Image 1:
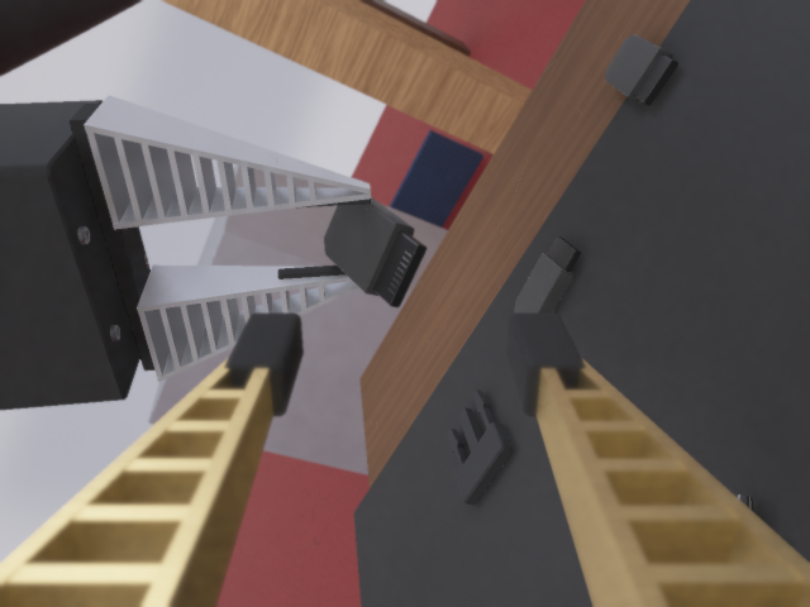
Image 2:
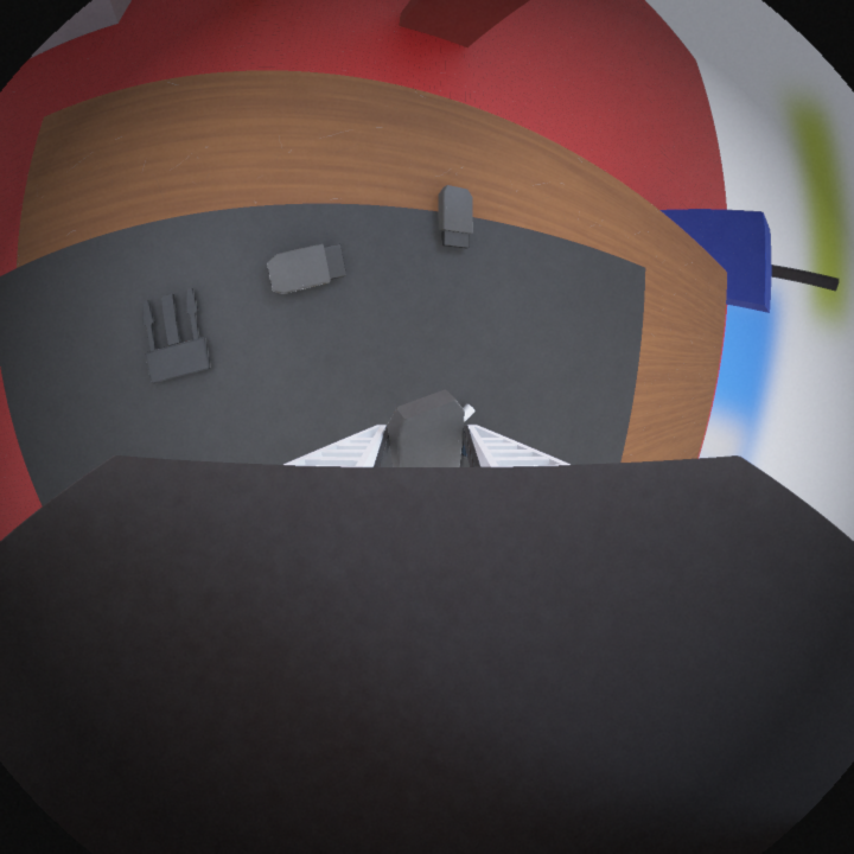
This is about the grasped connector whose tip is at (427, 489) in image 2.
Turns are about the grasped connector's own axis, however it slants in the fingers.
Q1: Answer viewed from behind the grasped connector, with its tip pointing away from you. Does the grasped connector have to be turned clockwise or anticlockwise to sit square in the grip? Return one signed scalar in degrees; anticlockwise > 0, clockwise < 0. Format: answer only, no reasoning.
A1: -29.3
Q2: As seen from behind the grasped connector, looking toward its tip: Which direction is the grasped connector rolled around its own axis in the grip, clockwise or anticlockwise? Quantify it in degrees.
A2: Anticlockwise, 29.3°
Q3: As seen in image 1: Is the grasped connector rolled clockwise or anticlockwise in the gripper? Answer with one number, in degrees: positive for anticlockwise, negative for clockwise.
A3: -29.3
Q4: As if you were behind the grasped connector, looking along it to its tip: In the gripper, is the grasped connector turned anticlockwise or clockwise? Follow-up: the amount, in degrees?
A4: Anticlockwise, 29.3°
